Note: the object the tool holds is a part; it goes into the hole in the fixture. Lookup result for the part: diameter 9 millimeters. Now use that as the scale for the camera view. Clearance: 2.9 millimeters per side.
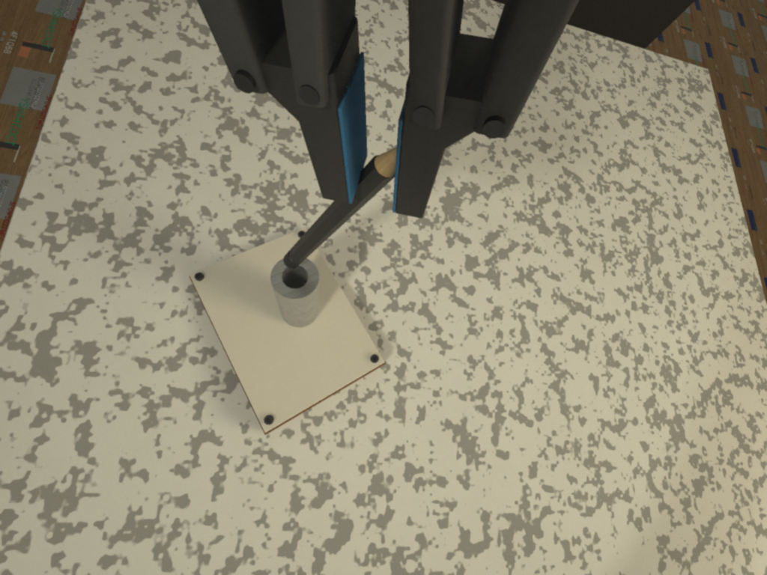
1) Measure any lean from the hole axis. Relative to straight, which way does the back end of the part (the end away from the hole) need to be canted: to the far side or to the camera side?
Far side
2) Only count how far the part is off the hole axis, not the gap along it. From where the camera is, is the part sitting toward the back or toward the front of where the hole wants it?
back
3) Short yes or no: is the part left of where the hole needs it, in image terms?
Yes
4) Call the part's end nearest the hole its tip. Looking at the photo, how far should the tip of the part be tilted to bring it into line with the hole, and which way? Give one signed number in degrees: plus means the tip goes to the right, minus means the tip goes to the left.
19°
